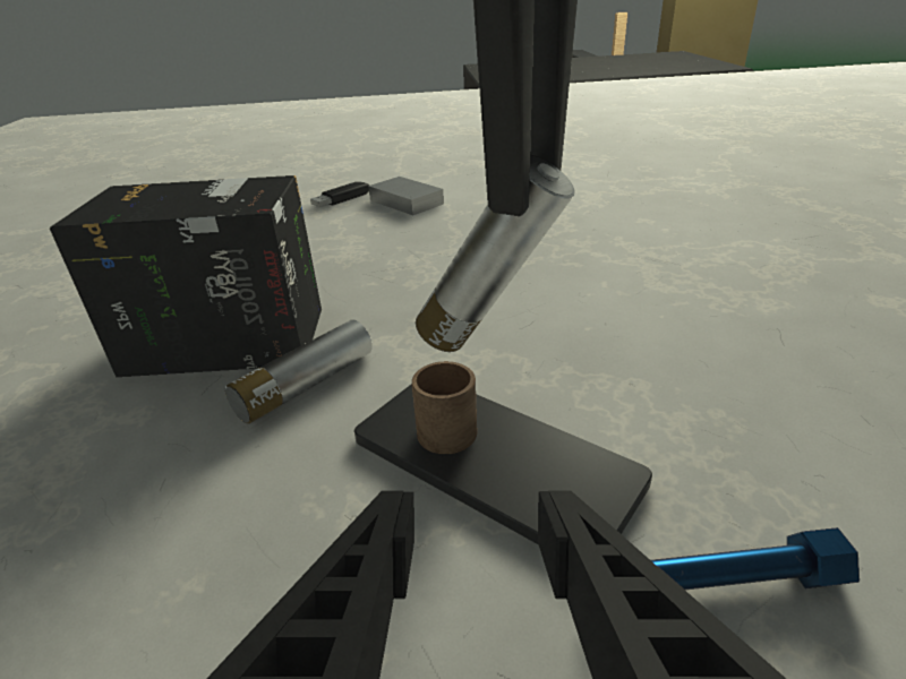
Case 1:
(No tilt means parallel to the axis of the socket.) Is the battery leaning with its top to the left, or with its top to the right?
Top to the right
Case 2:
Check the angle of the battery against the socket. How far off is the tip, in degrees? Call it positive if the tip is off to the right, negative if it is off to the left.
-29°
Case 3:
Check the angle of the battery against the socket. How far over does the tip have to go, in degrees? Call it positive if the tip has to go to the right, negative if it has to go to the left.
+29°
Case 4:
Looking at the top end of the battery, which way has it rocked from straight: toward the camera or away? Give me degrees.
Toward the camera, 14°
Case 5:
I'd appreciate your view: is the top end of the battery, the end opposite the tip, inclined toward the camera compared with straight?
Yes
